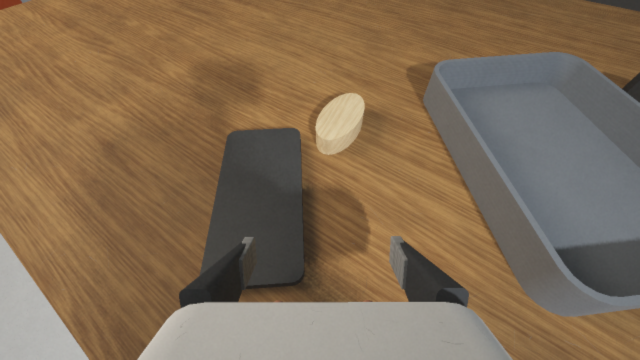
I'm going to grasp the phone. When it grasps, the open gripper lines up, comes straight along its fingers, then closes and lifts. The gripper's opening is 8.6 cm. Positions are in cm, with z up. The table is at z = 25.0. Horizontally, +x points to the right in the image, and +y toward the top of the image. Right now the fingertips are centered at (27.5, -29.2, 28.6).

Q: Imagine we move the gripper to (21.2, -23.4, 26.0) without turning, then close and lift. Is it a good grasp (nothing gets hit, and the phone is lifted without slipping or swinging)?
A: No.

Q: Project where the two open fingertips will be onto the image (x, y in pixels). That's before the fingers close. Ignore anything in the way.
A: (199, 195) and (299, 195)

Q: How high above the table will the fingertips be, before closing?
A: 1.0 cm

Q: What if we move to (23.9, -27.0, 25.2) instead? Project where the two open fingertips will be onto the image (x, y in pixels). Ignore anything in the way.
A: (224, 239) and (331, 238)

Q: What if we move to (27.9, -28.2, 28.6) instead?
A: (264, 235) and (393, 234)
